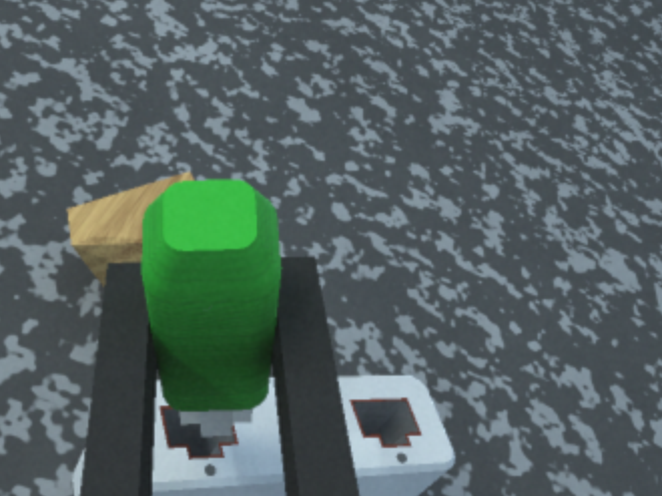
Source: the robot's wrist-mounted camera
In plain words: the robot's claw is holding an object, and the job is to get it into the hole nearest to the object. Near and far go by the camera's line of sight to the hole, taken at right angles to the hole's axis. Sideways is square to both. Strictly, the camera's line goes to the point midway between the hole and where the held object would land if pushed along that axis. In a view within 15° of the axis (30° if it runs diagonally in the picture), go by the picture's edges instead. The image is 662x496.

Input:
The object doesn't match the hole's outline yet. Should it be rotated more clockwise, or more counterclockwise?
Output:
It should be rotated more counterclockwise.

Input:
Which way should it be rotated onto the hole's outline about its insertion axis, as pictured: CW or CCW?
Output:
CCW

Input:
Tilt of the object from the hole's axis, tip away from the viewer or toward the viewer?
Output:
Away

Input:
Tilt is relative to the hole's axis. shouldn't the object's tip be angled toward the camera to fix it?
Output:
yes

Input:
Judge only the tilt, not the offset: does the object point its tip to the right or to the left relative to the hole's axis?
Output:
Right

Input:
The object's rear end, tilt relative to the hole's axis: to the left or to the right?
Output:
Left
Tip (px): (215, 405)
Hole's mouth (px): (199, 425)
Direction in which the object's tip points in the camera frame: [0.03, 0.50, 0.86]
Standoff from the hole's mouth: 8.3 mm
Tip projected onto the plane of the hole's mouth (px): (200, 429)
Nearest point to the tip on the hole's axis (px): (214, 401)
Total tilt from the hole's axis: 22°
